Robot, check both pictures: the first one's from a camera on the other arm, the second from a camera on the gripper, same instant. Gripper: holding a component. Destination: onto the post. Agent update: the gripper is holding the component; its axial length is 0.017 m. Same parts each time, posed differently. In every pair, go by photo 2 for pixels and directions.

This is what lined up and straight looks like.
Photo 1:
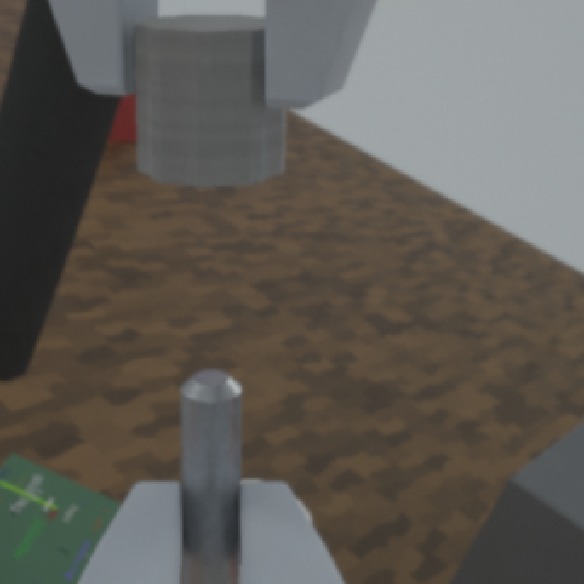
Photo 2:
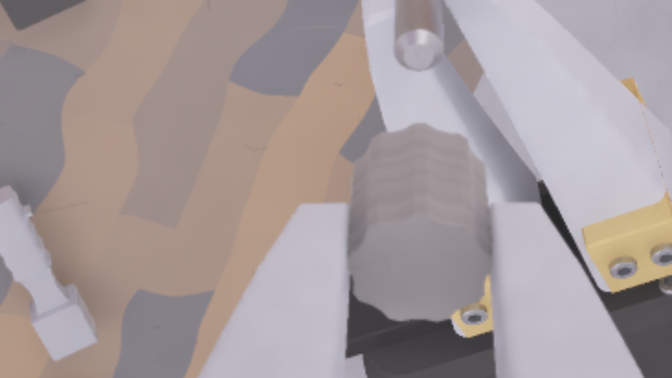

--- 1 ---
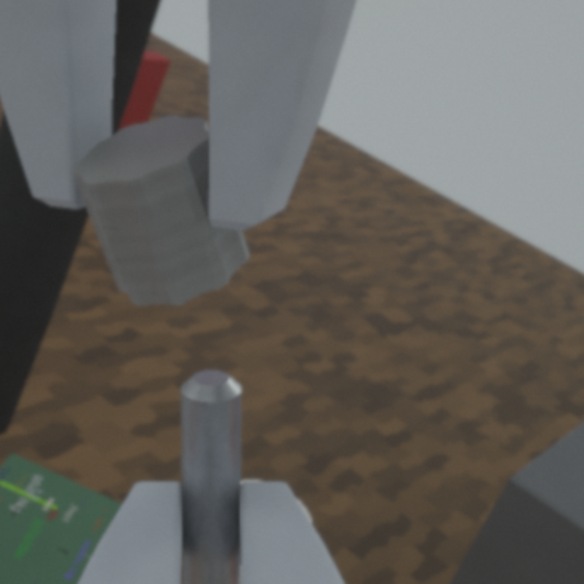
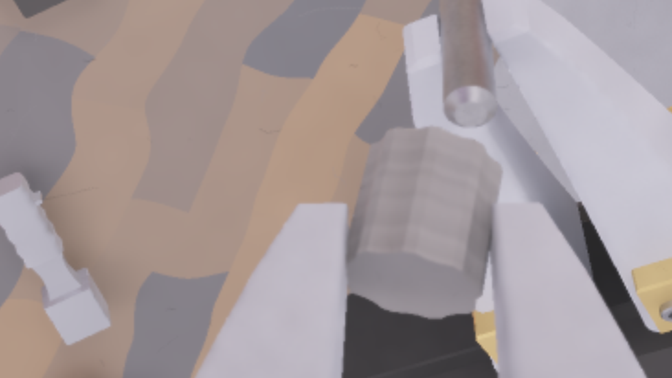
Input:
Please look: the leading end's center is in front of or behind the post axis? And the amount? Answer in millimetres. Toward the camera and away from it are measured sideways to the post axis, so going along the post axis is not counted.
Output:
in front, 3.2 mm
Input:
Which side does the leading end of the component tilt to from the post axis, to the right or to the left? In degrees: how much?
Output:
right, 11.7°
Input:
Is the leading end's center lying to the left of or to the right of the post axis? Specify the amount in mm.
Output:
left, 4.8 mm
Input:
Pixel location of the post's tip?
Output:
[470, 114]

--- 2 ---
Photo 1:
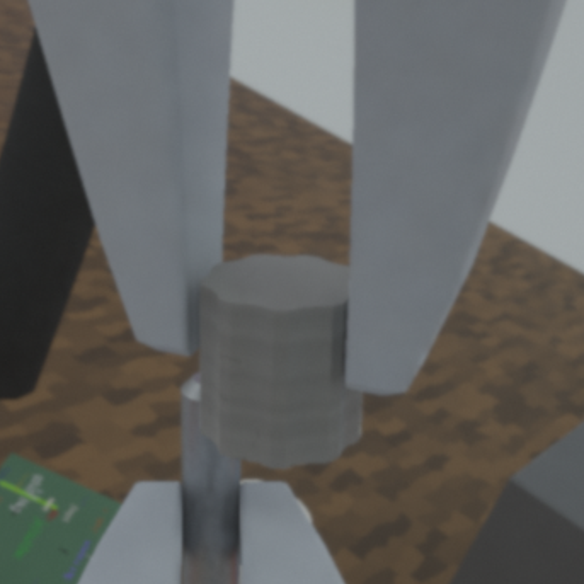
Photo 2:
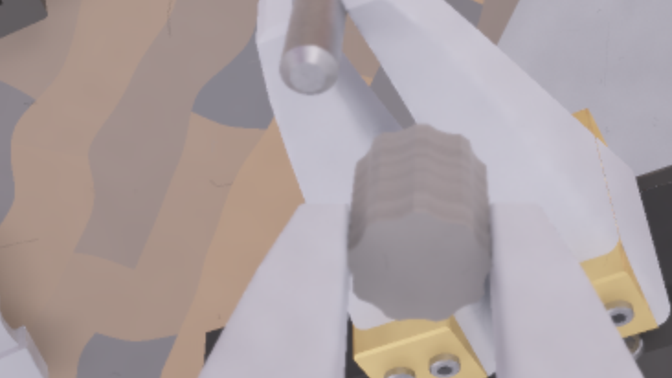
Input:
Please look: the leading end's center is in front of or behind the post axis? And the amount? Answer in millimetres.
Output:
behind, 12.0 mm
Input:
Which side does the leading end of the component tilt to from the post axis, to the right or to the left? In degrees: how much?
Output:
0.0°
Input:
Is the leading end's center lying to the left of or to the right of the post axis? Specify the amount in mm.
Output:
right, 15.4 mm
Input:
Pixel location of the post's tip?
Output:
[307, 77]

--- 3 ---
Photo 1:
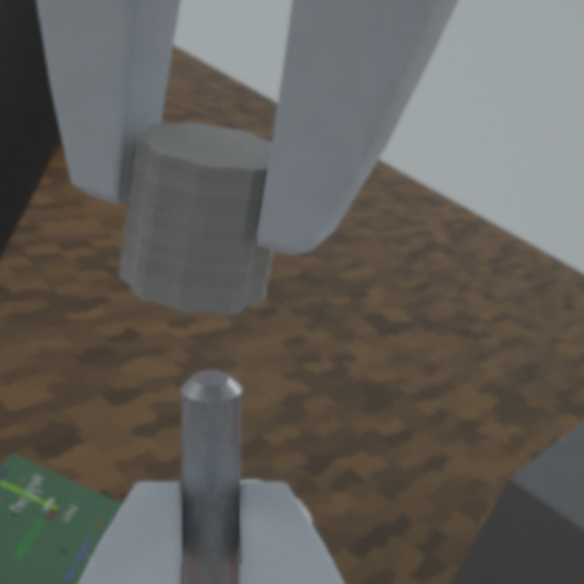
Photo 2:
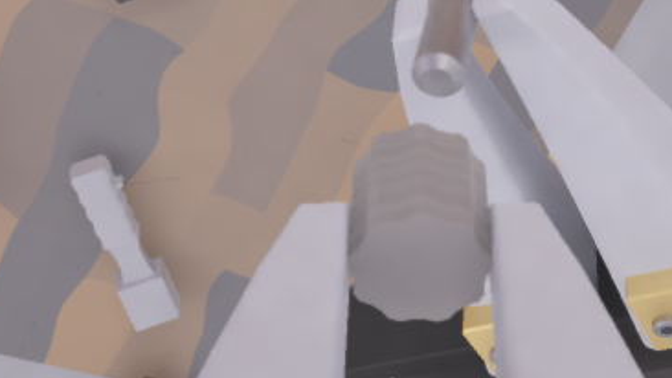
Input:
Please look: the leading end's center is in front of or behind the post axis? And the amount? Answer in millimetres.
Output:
behind, 4.6 mm
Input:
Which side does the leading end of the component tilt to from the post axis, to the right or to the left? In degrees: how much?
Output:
left, 8.7°
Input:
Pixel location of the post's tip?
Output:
[436, 81]

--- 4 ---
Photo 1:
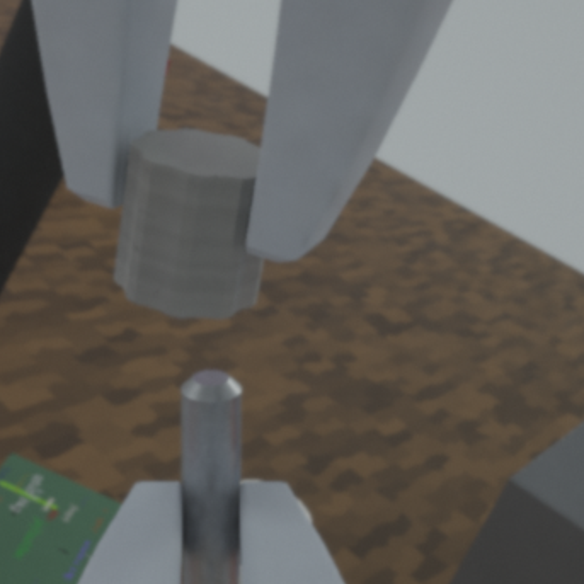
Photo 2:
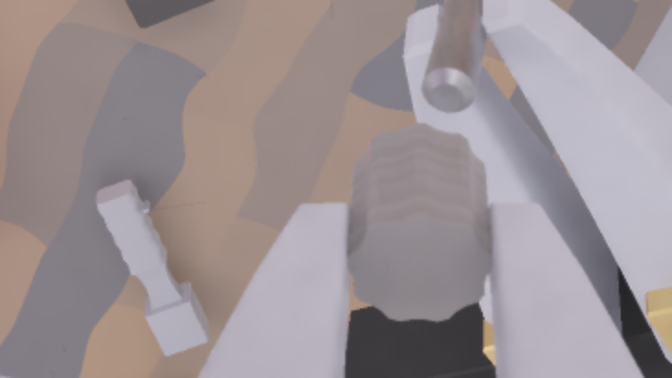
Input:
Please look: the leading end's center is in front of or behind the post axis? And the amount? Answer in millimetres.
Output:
behind, 3.5 mm
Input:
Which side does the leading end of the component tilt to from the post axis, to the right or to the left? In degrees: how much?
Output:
left, 9.3°
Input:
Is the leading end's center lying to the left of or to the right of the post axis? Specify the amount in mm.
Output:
left, 1.1 mm
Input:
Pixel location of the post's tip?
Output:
[447, 97]

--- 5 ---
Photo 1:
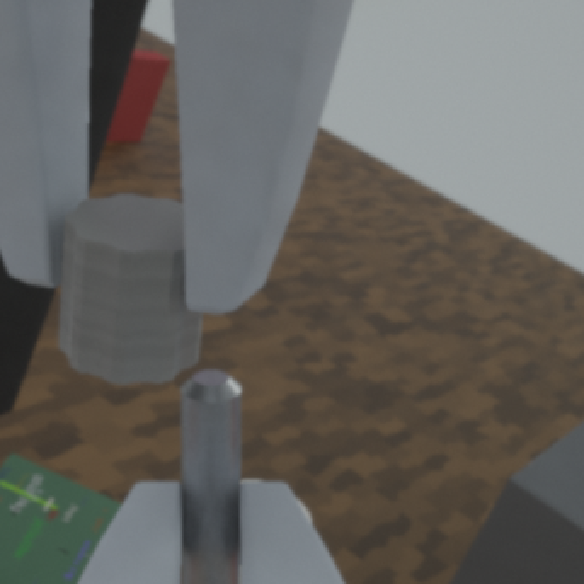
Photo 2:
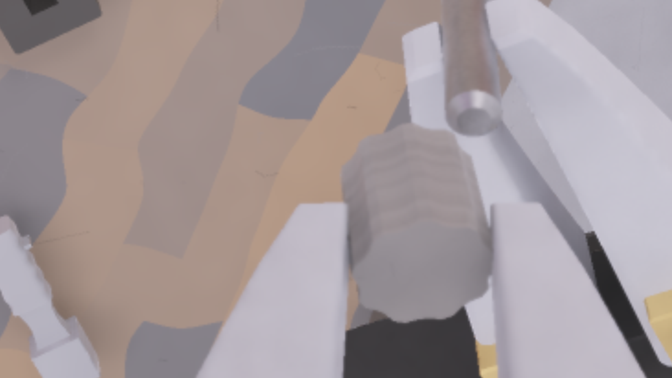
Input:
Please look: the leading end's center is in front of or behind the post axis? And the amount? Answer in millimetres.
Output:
behind, 4.7 mm
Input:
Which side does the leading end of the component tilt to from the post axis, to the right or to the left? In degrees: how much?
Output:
left, 7.5°
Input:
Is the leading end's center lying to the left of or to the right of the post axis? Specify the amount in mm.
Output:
left, 8.9 mm
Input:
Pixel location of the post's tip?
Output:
[474, 121]
